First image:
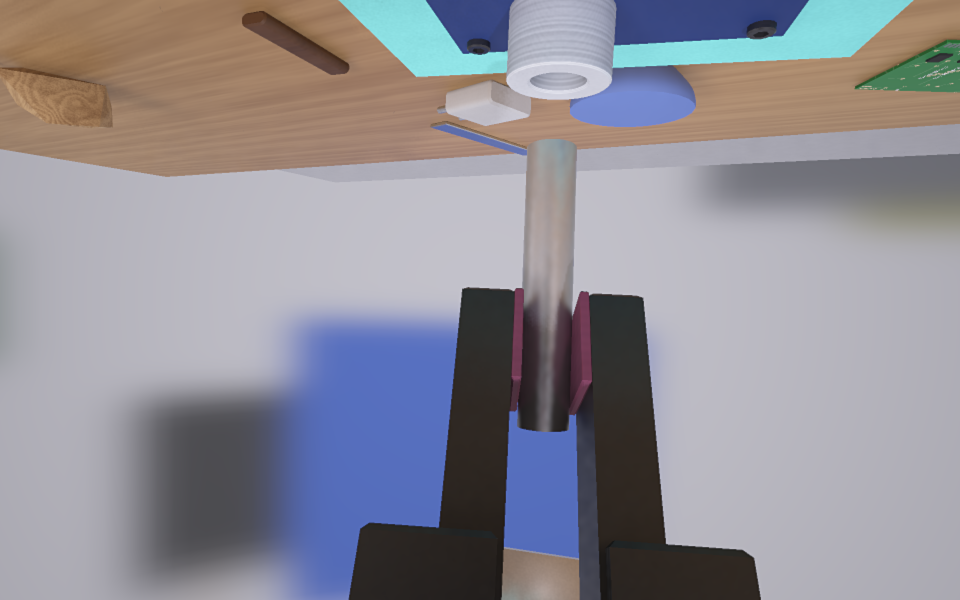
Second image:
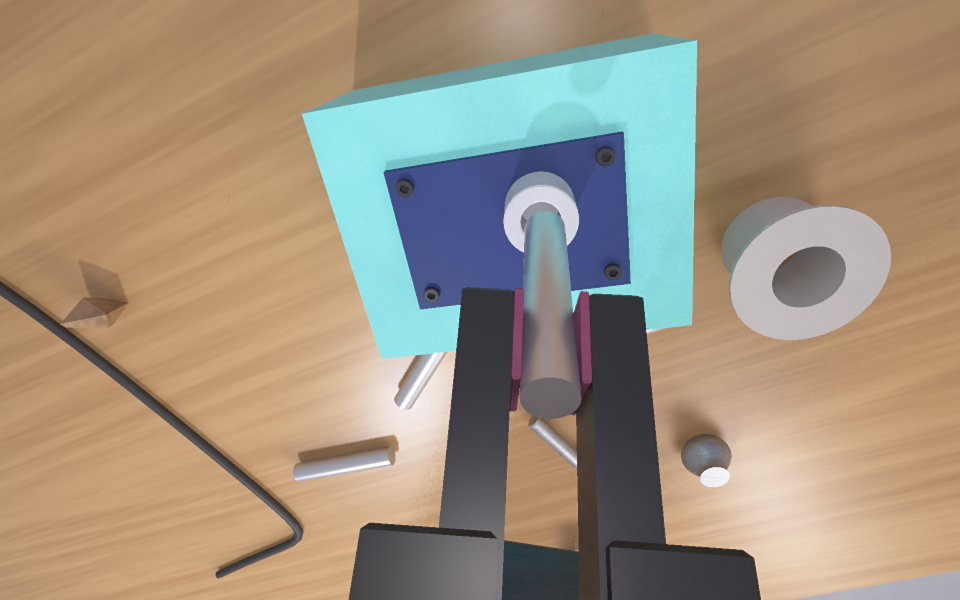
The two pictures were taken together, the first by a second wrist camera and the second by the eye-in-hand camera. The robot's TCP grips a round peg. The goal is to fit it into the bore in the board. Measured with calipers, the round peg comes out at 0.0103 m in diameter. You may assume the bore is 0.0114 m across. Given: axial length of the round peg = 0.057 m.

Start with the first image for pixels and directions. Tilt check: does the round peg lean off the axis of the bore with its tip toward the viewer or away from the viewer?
away

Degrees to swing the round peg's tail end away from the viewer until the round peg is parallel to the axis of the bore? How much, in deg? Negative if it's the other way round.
+8

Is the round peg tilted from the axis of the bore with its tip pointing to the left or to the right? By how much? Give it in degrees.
1 deg left

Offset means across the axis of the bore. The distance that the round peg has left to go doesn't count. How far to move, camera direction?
2.7 mm toward the camera.

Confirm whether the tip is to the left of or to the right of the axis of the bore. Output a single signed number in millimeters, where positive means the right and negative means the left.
-0.6
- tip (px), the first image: (551, 148)
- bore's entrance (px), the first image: (558, 83)
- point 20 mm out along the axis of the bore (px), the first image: (552, 184)
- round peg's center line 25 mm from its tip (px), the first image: (548, 267)
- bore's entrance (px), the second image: (541, 222)
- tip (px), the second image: (544, 229)
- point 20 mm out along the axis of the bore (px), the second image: (543, 251)
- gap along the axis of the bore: 12.2 mm
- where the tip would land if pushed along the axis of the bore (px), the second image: (543, 213)
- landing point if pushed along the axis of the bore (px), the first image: (555, 88)

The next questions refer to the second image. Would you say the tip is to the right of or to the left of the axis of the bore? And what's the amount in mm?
0.8 mm right

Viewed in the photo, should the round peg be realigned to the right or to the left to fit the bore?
Left
